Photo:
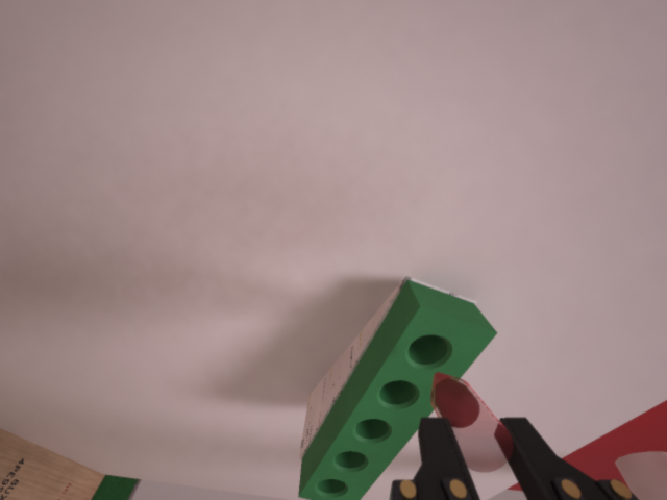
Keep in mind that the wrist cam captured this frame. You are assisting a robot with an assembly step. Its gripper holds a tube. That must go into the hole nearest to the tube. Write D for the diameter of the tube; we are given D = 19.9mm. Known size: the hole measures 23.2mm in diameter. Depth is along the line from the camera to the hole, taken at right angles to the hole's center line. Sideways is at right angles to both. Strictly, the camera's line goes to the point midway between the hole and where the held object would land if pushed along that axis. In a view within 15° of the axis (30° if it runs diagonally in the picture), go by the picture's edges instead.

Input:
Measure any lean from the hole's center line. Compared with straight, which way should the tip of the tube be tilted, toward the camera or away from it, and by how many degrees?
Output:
Toward the camera, 18°
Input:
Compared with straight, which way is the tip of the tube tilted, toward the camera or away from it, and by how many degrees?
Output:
Away from the camera, 18°
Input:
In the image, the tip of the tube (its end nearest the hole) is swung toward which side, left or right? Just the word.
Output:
left
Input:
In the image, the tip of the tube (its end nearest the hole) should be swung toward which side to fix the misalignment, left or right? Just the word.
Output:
right
